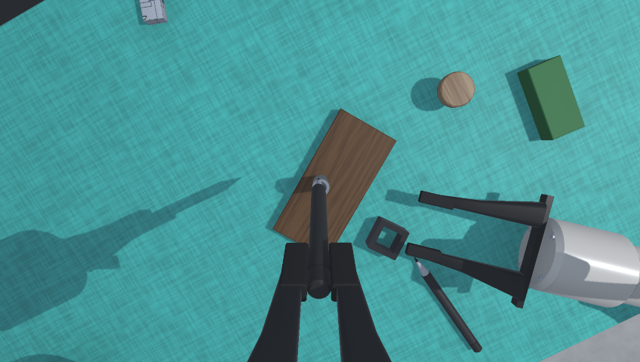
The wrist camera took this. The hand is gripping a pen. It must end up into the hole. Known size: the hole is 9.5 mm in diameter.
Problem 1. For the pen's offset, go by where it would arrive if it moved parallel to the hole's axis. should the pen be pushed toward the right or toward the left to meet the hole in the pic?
toward the right
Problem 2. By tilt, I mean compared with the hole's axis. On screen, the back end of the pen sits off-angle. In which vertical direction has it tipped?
Down
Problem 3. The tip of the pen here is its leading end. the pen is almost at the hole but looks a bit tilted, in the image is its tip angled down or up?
its tip is angled up.
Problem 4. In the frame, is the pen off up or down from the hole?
up
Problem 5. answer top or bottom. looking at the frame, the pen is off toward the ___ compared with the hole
top
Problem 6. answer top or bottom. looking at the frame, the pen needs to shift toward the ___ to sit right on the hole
bottom
